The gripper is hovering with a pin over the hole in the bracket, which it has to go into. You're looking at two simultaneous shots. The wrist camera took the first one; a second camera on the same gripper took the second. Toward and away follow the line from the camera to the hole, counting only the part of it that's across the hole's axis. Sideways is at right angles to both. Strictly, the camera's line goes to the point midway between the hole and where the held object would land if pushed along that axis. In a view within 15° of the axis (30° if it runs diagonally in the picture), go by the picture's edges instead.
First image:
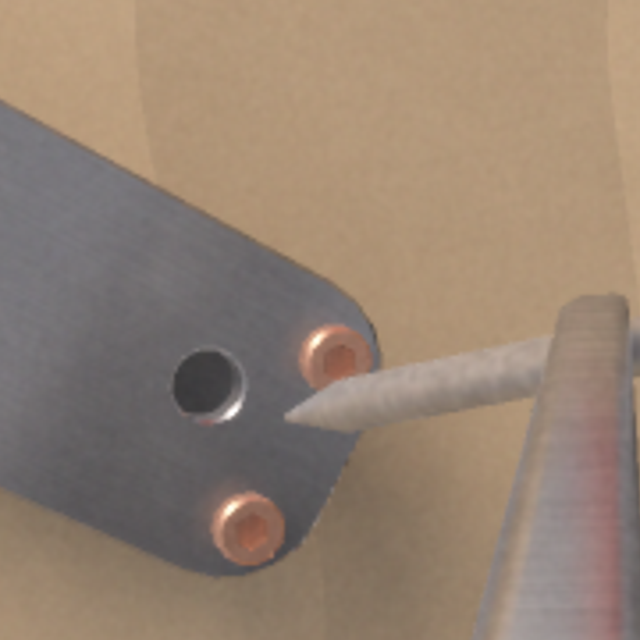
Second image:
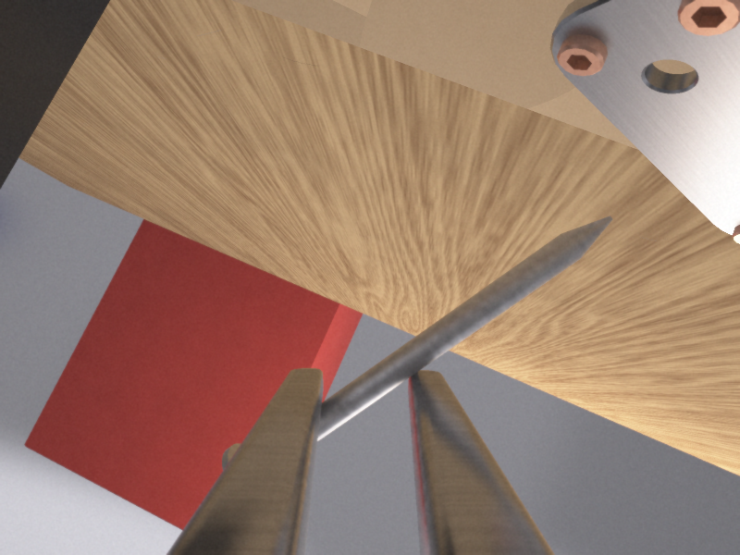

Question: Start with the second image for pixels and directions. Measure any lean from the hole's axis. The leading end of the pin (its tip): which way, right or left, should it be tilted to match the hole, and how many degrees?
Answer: Left, 34°
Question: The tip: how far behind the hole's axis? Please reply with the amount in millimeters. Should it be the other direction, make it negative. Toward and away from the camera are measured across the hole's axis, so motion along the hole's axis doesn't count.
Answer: 1
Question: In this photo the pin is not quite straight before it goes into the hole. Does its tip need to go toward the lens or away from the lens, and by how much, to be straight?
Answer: Away from the lens, 5°
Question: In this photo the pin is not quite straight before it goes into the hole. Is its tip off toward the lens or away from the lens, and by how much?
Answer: Toward the lens, 5°
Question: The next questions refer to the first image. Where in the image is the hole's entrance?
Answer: [208, 385]
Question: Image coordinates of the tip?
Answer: [286, 417]
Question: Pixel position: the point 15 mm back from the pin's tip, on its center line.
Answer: [452, 384]
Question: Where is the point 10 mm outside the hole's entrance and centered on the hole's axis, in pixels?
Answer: [245, 407]
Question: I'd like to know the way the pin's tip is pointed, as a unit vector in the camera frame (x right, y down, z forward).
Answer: [-0.81, 0.13, 0.58]
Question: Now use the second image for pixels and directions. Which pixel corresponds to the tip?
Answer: [611, 217]
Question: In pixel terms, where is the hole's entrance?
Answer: [669, 77]
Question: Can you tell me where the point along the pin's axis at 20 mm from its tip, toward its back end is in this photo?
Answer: [468, 317]
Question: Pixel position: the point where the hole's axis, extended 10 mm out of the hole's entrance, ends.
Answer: [641, 149]
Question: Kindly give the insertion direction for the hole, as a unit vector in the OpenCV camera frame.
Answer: [0.40, -0.90, 0.15]
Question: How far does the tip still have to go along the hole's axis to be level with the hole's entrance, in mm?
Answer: 19 mm
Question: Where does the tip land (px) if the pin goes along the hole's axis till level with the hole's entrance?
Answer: [663, 79]
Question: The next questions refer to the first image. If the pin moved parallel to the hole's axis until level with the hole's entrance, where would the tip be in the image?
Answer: [211, 376]
